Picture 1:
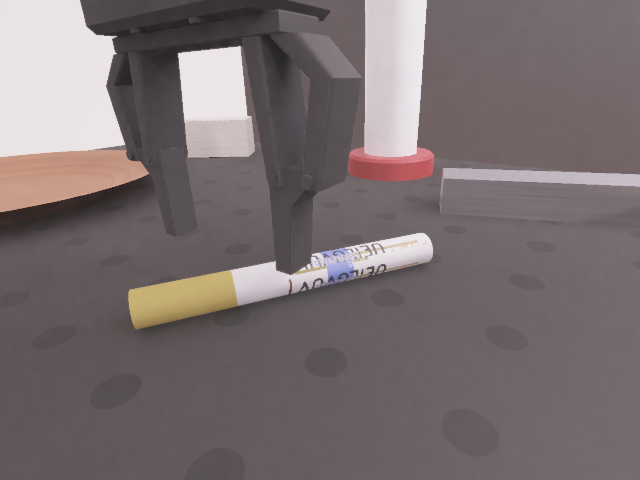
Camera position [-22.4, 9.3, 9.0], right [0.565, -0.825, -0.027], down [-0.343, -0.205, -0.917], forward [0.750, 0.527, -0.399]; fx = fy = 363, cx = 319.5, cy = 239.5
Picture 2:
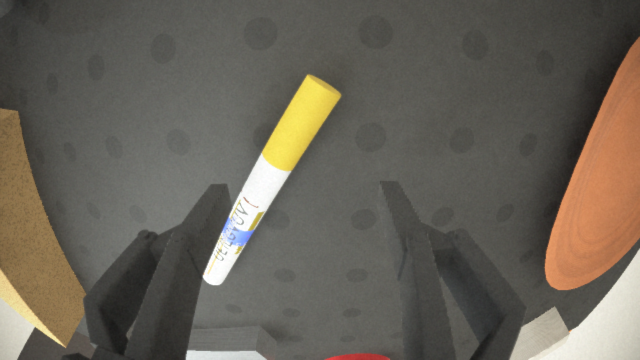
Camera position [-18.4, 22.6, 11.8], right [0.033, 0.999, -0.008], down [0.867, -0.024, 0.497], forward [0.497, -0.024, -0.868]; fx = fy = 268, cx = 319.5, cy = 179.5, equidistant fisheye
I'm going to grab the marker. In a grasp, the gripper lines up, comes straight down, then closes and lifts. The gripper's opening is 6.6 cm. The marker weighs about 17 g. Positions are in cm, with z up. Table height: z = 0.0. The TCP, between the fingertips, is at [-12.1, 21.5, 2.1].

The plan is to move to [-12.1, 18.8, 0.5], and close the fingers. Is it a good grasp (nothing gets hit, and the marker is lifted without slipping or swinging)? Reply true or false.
true
